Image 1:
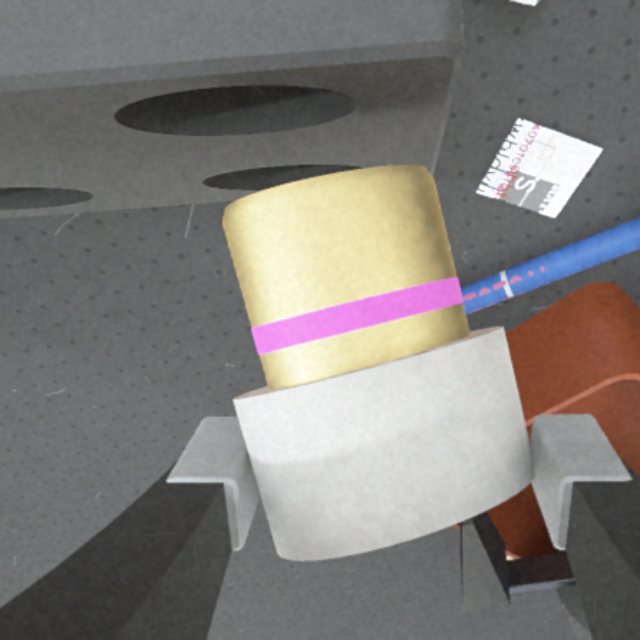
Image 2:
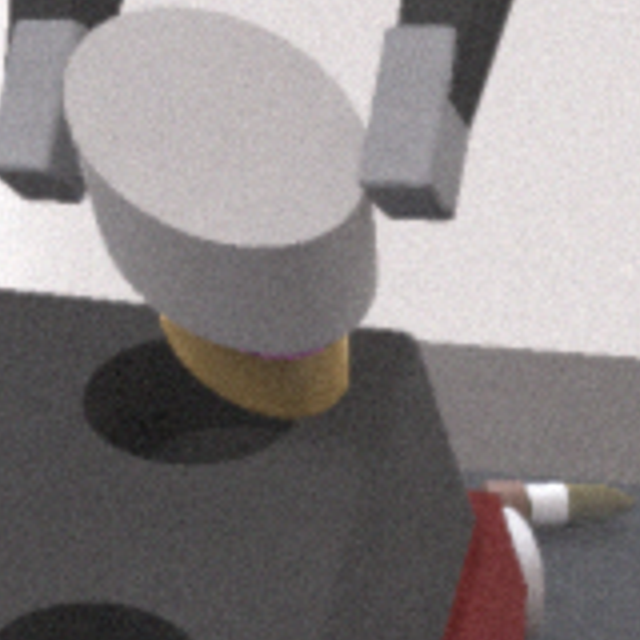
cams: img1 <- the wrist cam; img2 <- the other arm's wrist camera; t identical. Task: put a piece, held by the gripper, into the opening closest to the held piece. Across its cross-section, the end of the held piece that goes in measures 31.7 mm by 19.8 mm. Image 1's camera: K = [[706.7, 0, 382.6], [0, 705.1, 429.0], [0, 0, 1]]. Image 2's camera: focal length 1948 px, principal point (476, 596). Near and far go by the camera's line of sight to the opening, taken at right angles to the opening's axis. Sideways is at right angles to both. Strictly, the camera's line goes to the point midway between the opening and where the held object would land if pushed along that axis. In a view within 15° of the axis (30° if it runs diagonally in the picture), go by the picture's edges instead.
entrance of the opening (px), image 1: (237, 113)
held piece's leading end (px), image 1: (329, 189)
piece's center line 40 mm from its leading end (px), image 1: (399, 463)
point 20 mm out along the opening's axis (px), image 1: (251, 257)
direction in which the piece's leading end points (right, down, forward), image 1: [-0.25, -0.96, -0.15]
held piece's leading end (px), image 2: (255, 341)
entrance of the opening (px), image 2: (191, 399)
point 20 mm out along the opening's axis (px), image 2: (148, 316)
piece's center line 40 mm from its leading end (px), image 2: (221, 158)
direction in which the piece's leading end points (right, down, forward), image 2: [0.00, 0.43, 0.90]
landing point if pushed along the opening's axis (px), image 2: (277, 390)
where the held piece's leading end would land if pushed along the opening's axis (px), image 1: (322, 99)
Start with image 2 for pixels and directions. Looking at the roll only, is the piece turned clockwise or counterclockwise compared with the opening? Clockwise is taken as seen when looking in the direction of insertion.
clockwise
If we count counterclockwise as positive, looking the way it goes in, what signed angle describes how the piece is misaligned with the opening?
-28°
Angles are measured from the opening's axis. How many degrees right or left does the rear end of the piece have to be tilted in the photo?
8° left.
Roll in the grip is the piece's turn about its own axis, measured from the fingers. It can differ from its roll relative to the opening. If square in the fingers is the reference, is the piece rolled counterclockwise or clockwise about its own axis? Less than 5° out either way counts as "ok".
clockwise
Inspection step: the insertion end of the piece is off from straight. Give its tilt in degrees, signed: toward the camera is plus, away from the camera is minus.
-7°
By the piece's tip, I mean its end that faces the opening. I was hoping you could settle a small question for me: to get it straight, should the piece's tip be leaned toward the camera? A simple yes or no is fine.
Yes
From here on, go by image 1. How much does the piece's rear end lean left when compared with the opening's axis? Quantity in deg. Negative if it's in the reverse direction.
-10
